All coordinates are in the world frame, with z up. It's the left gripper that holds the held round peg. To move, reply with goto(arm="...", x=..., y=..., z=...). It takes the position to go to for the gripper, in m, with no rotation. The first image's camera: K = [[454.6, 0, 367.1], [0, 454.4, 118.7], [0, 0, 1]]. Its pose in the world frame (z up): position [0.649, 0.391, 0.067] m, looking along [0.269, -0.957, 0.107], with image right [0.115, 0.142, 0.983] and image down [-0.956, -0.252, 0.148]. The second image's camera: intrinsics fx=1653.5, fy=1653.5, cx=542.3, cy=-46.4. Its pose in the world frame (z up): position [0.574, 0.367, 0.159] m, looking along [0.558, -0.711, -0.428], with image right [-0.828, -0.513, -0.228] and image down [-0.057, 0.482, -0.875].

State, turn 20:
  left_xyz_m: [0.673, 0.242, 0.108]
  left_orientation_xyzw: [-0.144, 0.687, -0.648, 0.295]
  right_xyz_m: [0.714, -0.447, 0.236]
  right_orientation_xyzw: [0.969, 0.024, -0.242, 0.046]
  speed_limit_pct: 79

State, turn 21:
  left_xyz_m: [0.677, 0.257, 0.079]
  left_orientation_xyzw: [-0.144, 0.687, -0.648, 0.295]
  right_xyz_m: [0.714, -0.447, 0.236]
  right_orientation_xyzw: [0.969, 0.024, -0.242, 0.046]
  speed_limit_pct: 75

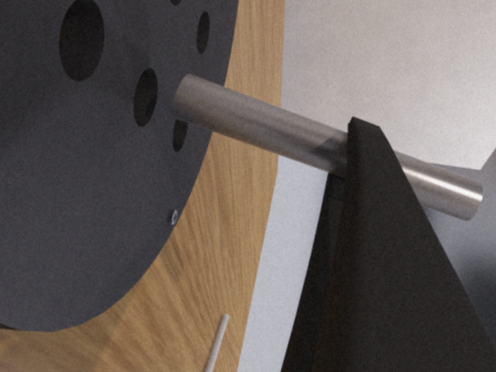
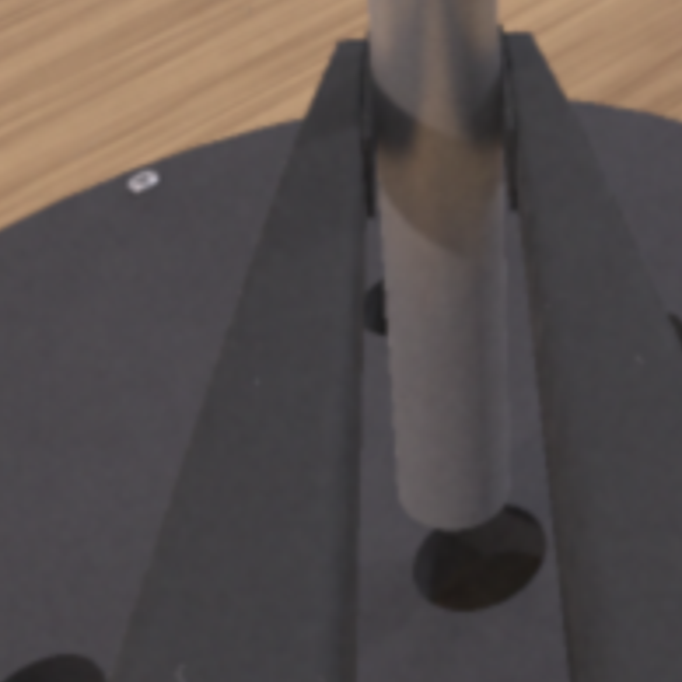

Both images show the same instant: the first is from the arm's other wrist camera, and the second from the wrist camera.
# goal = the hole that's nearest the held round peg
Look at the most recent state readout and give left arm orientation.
[-0.144, 0.687, -0.648, 0.295]
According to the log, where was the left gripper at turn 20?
[0.673, 0.242, 0.108]
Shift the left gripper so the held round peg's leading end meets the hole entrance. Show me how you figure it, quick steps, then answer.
Now at [0.677, 0.257, 0.079]
Move by [-0.002, 0.002, -0.008]
x: 0.677 - 0.002 = 0.675
y: 0.257 + 0.002 = 0.259
z: 0.079 - 0.008 = 0.071
=> goto(arm="left", x=0.675, y=0.259, z=0.071)
